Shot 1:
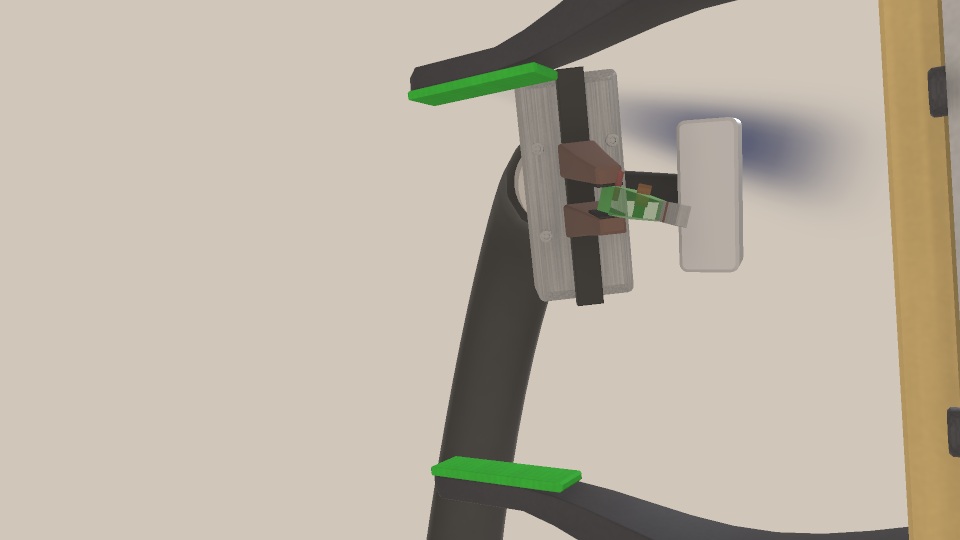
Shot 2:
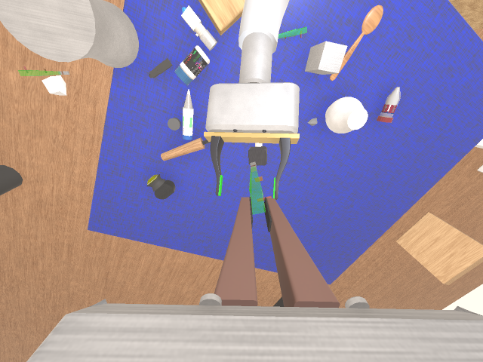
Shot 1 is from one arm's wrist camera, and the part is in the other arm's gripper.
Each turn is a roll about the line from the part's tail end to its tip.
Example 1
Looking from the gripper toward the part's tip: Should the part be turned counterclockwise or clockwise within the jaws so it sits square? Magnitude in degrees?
clockwise, 18 deg

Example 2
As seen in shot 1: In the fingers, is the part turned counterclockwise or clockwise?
clockwise

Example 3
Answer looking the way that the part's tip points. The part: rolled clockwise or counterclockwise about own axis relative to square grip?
counterclockwise

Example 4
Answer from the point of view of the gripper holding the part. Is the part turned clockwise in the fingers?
no
